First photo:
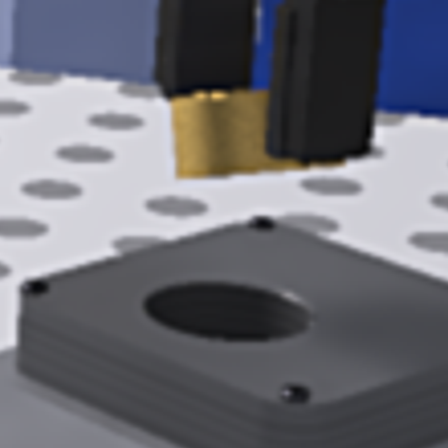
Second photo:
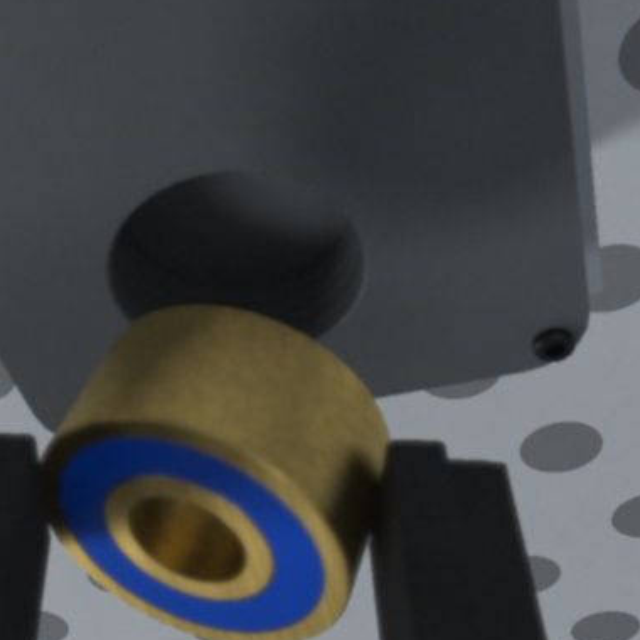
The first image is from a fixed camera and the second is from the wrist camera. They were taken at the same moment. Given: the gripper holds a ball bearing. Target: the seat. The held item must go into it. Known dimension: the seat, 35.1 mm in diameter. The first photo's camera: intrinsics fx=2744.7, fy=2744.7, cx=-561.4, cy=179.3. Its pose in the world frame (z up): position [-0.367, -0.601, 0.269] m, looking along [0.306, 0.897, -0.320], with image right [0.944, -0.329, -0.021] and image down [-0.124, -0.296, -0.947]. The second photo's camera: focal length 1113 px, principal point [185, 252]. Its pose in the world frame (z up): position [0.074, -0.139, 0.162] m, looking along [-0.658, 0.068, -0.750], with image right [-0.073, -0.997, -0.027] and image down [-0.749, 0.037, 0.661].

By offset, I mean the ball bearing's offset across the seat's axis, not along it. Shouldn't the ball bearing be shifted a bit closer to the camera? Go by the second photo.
No
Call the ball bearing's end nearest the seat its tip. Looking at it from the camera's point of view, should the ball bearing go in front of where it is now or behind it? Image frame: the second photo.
behind
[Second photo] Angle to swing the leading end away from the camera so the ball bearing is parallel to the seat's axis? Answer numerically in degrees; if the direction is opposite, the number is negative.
-3
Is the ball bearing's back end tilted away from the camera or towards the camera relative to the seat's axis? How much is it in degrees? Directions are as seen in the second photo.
towards, 3°
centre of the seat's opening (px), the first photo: [228, 310]
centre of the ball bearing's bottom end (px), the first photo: [260, 173]
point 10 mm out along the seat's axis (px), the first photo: [231, 267]
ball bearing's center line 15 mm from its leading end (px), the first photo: [254, 103]
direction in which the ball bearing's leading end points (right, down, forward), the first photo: [0.08, 1.00, -0.02]
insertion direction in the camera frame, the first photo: [0.02, 0.95, 0.32]
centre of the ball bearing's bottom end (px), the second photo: [241, 423]
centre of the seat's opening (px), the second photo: [236, 274]
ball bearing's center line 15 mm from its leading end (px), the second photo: [194, 524]
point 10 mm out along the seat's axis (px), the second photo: [237, 326]
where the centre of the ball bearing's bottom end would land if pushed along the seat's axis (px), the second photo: [239, 247]
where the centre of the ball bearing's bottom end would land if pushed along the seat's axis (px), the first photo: [249, 308]
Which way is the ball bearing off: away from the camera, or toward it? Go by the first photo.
away
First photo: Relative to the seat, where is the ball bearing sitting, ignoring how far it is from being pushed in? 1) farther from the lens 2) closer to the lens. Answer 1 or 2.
1
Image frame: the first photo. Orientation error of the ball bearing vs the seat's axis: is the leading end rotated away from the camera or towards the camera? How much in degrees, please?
towards, 18°
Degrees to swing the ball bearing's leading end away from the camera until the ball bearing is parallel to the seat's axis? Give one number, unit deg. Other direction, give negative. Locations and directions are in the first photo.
18
